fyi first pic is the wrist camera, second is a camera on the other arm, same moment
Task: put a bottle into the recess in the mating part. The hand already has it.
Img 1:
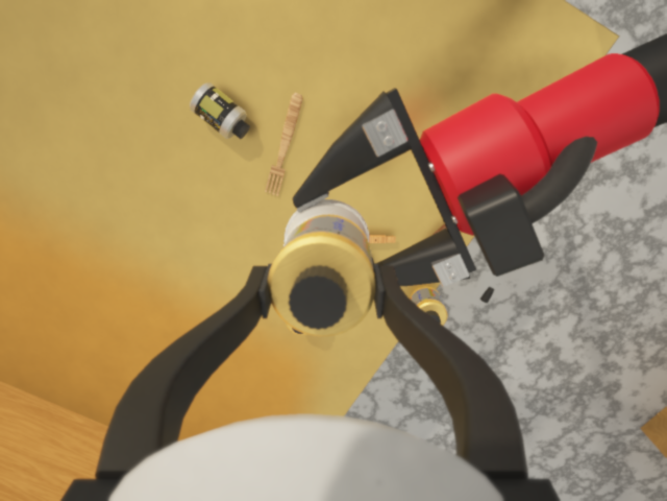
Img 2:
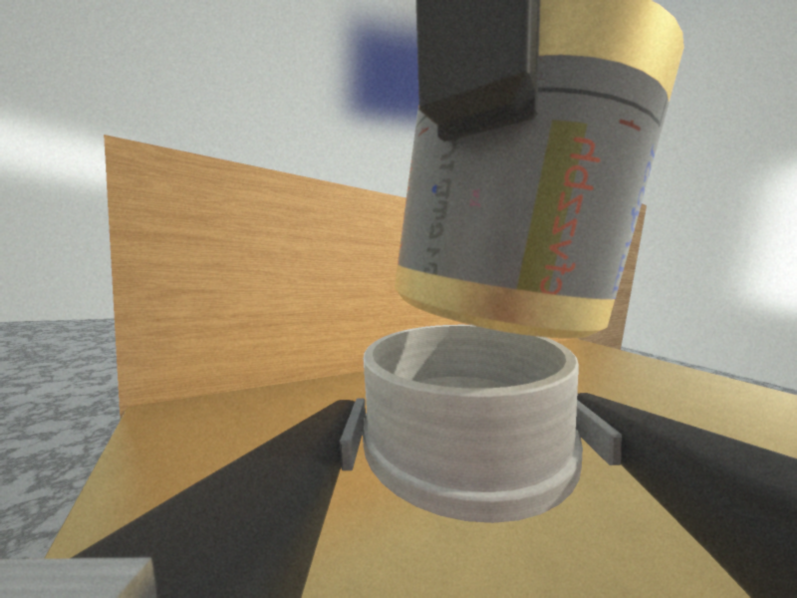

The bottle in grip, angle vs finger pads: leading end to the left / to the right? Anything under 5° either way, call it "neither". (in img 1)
neither
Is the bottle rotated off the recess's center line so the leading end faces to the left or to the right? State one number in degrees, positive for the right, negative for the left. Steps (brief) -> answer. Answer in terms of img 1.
Leading end at (329, 254)
50 mm back along its center line: (320, 291)
If it were straight, that would be at (327, 309)
The difference has a component of 8.1 px to the left
At about 2.41 px/mm, that's 8.1 / 2.41 = 3.4 mm
Its rear end leans asin(3.4 / 50) = 4° that way, so its leading end points to the right
=> 4
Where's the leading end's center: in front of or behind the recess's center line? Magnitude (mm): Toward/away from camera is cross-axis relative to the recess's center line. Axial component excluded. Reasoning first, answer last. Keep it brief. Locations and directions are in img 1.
Img 1: leading end at (329, 254), recess at (326, 256)
Img 2: leading end at (489, 308), recess at (462, 347)
Let g be the gap along the axis, d the offset away from img 1's camera, and s the offset to the right in img 1
s ≈ 1.5 mm
In img 1 it looks -1.3 mm out along the axis: 0.47 g + 0.88 d - 0.01 s = -1.3
In img 2 it looks 9.2 mm out along the axis: 0.95 g + 0.11 d - 0.29 s = 9.2
Solving: g = 11.0 mm, d = -7.3 mm
=> 7.3 mm in front
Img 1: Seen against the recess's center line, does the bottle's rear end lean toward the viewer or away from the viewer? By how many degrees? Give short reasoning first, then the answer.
Leading end at (329, 254)
50 mm back along its center line: (320, 291)
If it were straight, that would be at (327, 309)
The difference has a component of 16.8 px toward the viewer
At about 1.99 px/mm, that's 16.8 / 1.99 = 8.4 mm
Its rear end leans asin(8.4 / 50) = 10° that way, so its leading end points away from the viewer
=> 10° toward
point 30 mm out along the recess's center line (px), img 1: (325, 284)
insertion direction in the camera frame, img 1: [0.00, -0.45, 0.89]
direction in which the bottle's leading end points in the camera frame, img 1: [0.06, -0.29, 0.95]
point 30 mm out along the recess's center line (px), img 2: (460, 228)
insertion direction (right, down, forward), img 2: [0.05, 0.99, 0.15]
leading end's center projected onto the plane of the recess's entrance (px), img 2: (489, 353)
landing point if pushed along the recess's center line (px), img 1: (329, 245)
